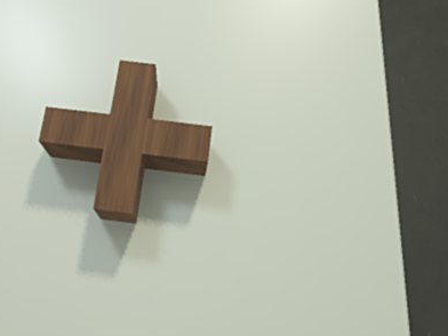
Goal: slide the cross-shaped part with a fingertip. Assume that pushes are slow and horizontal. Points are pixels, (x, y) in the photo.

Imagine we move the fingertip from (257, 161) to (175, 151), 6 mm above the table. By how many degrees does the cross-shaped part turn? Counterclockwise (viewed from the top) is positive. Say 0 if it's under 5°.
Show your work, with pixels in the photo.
In the photo, it goes mostly left.
The center of mass is at (128, 142). Projected to the push's height, it's at (129, 146).
The push's line passes through the center of mass.
Pushing left, through the center of mass, slides it with almost no turn.
Answer: 0
